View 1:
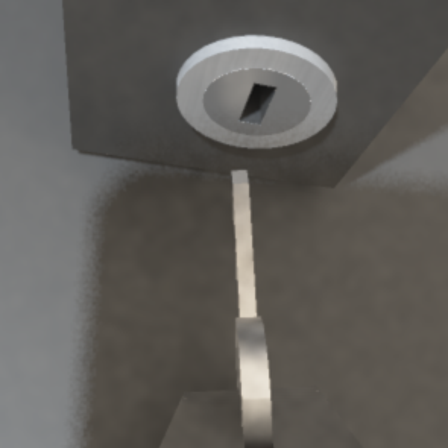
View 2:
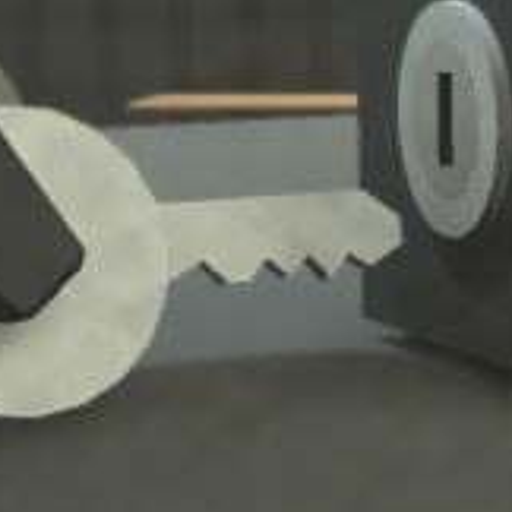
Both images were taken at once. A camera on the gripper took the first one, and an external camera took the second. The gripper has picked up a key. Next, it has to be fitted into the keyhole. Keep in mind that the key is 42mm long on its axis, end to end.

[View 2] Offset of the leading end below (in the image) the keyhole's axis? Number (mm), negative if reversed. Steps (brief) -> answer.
Leading end at [395, 230], keyhole at [445, 119]
Gap along the axis ≈ 4.4 mm
Pushed straight in, it lands at [446, 227]
Its miss has a component of 107.2 px down in the image
Scale that way ≈ 12.56 px/mm
Offset = 107.2 / 12.56 = 8.5 mm
Answer: +8.5
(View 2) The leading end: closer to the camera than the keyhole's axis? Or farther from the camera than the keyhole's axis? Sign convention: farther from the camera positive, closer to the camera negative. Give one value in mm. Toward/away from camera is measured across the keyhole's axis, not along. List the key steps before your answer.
View 2: leading end at [395, 230], keyhole at [445, 119]
View 1: leading end at [239, 174], keyhole at [257, 104]
Let g be the gap along the axis, d the offset away from view 2's camera, and s the offset downward in view 2
s ≈ 8.5 mm
In view 2 it looks 4.4 mm out along the axis: 0.91 g + 0.41 d - 0.01 s = 4.4
In view 1 it looks -2.4 mm across the axis (right is positive): -0.99 d - 0.14 s = -2.4
Solving: g = 4.4 mm, d = 1.2 mm
Answer: +1.2
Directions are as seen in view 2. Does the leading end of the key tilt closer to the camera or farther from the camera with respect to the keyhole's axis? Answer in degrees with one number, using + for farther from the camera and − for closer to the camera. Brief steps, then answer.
Leading end at [395, 230]
20 mm back along its center line: [156, 250]
If it were straight, that would be at [150, 249]
The difference has a component of 5.0 px closer to the camera
At about 4.16 px/mm, that's 5.0 / 4.16 = 1.2 mm
Its rear end leans asin(1.2 / 20) = 3° that way, so its leading end points farther from the camera
Answer: +3
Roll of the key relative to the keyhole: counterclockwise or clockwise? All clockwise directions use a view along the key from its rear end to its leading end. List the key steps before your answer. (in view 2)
Across its leading end, its midline runs from [394, 218] to [397, 243]
Matched to the keyhole, that would run from [395, 218] to [395, 243]
So it's rolled about 12° counterclockwise
Answer: Counterclockwise
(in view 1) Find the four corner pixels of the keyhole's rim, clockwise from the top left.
[253, 82], [277, 86], [260, 124], [238, 120]
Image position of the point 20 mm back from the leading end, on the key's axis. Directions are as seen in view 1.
[247, 323]
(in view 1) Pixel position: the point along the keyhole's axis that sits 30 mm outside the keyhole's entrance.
[256, 352]
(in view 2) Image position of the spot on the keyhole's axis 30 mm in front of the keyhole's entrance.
[74, 139]
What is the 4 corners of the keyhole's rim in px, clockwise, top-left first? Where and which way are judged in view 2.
[437, 71], [452, 73], [453, 168], [439, 165]
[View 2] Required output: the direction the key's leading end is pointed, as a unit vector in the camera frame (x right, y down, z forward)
[0.84, -0.07, 0.54]
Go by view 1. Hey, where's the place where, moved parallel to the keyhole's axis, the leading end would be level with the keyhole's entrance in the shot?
[239, 143]
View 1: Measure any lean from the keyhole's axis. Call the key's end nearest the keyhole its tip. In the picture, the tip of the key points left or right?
left
